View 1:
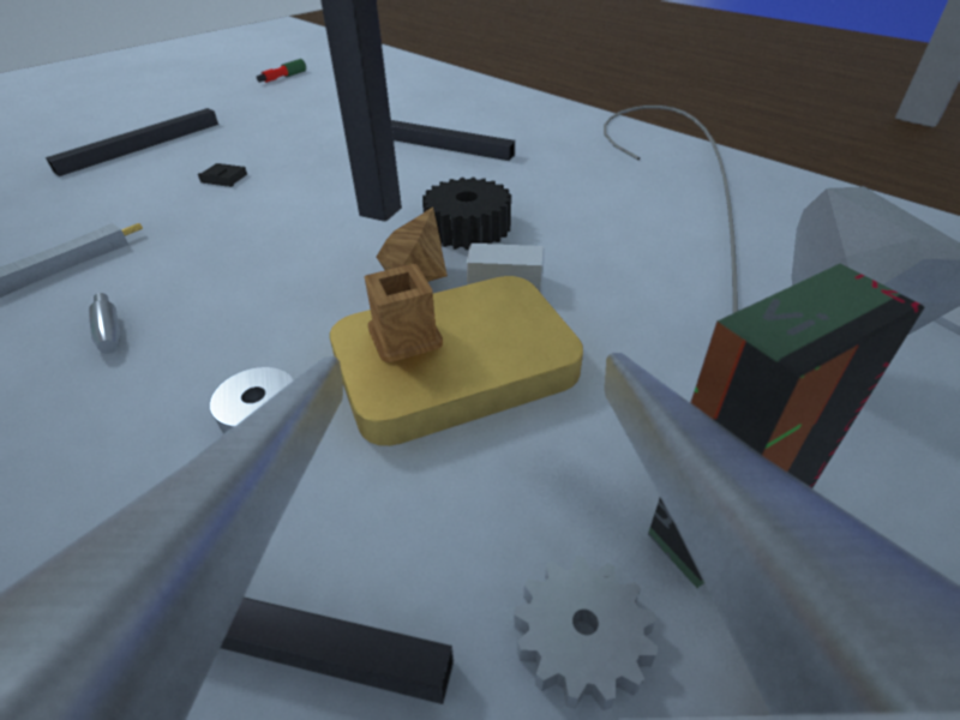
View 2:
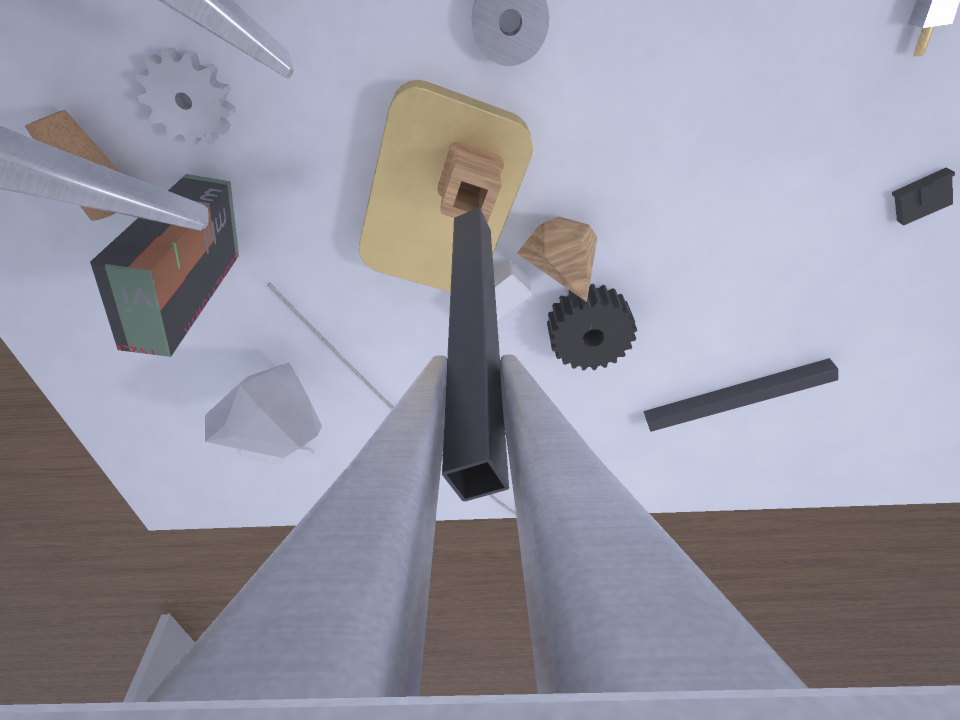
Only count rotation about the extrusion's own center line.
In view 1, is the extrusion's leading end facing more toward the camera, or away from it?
Away
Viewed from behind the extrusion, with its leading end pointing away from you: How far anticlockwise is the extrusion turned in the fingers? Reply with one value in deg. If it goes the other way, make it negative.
+24
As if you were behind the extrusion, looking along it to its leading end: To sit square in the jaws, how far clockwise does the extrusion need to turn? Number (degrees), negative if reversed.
+24
